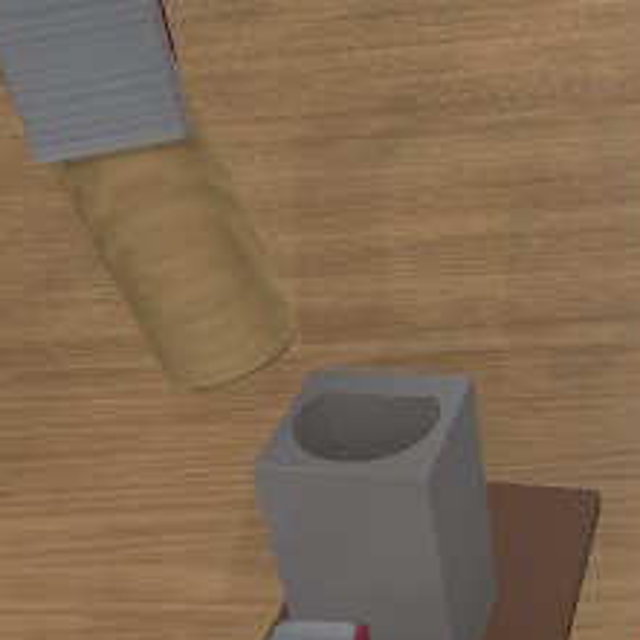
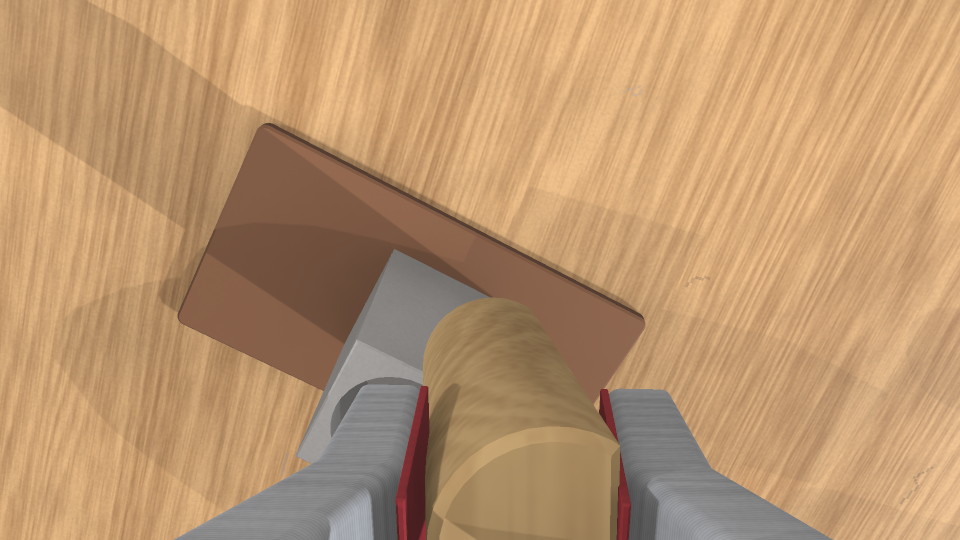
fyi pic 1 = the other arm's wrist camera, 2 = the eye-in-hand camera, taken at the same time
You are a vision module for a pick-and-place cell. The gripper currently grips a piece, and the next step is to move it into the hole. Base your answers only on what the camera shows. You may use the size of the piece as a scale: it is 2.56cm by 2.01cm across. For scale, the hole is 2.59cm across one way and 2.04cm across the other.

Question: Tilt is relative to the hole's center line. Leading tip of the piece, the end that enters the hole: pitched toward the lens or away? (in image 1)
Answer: Toward the lens
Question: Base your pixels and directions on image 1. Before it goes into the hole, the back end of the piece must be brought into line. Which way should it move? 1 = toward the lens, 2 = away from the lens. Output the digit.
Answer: 1
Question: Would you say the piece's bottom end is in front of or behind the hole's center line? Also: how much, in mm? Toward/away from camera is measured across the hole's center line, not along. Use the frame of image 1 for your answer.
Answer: Behind, 19.9 mm
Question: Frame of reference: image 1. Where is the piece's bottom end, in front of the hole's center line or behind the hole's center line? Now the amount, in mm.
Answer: Behind, 19.9 mm
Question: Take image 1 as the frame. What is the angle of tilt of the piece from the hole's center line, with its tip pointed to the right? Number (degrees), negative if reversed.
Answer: +12
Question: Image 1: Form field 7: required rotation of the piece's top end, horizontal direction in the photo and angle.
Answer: Right, 12°
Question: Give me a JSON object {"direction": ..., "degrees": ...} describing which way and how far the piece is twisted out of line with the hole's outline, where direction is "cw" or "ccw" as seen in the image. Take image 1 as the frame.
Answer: {"direction": "ccw", "degrees": 28}
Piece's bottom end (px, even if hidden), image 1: (236, 354)
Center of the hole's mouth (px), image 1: (365, 418)
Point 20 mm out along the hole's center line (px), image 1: (347, 317)
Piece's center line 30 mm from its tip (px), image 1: (160, 205)
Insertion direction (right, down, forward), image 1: [0.10, 0.80, 0.59]
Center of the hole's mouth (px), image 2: (393, 433)
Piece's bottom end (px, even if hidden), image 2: (491, 363)
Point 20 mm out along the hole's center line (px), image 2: (377, 492)
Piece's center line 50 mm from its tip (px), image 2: (524, 467)
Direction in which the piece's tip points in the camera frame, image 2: [-0.07, -0.16, 0.98]
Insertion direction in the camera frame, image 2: [0.04, -0.36, 0.93]
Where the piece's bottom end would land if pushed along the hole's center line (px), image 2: (492, 348)
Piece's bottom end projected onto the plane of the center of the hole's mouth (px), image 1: (243, 383)
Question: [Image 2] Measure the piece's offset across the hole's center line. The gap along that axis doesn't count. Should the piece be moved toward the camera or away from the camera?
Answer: away from the camera
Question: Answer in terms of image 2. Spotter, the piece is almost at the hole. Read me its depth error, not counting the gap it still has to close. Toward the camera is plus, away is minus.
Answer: +22.8 mm
